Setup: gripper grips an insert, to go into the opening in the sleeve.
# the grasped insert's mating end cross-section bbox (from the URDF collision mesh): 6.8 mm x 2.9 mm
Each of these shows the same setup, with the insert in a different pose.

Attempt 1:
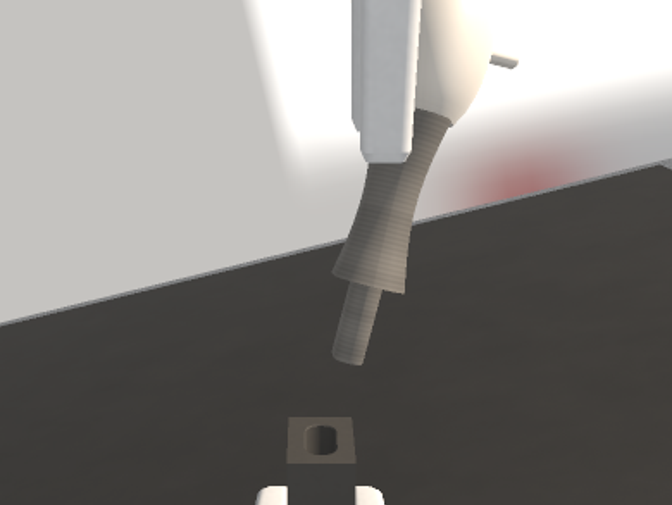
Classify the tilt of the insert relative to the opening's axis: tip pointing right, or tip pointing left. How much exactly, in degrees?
left, 14°
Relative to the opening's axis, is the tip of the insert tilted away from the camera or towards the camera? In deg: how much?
towards, 15°
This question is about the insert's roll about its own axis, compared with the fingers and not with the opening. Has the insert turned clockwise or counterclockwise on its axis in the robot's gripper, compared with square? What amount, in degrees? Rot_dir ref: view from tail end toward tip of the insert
clockwise, 2°
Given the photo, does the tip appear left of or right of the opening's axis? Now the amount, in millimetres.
right, 2.6 mm

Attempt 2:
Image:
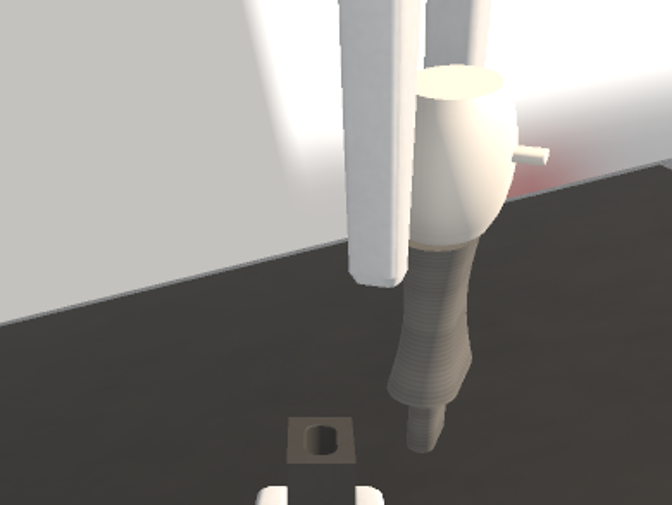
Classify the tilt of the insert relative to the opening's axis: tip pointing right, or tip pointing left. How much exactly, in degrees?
left, 1°
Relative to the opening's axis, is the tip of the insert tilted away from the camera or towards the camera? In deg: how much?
away, 9°
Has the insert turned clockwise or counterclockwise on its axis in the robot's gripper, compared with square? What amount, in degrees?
counterclockwise, 5°
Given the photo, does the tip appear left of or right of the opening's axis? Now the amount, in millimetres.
right, 11.2 mm

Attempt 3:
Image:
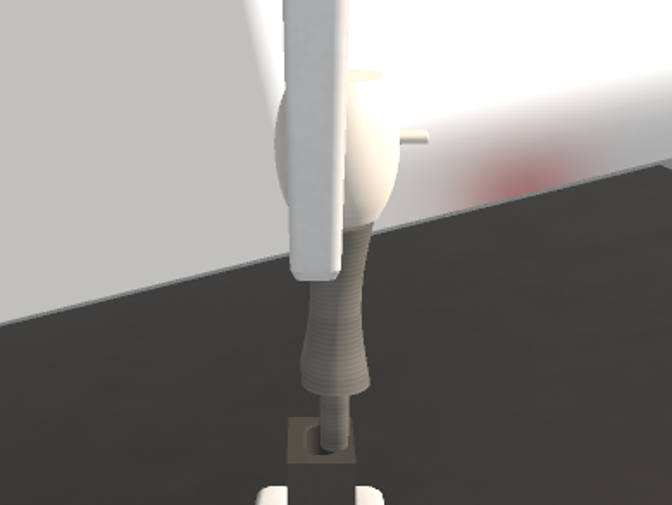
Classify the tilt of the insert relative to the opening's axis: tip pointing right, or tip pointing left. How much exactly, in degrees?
0°
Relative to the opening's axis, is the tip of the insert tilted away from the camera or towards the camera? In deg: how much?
away, 1°
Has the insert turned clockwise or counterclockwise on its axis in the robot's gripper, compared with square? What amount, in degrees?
0°
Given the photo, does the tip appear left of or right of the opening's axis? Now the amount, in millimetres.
right, 1.4 mm

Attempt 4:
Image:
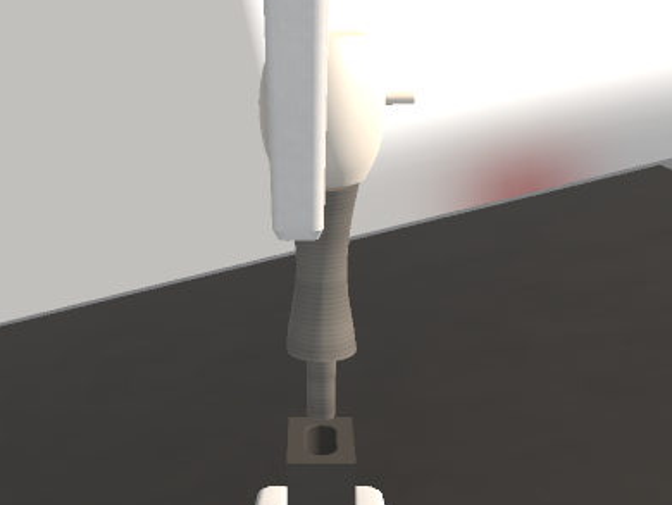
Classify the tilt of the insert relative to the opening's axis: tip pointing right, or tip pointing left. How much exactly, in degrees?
0°
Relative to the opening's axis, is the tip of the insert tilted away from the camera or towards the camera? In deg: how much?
0°
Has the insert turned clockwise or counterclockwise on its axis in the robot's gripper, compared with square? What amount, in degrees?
0°
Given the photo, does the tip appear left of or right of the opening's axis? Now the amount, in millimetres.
0.0 mm
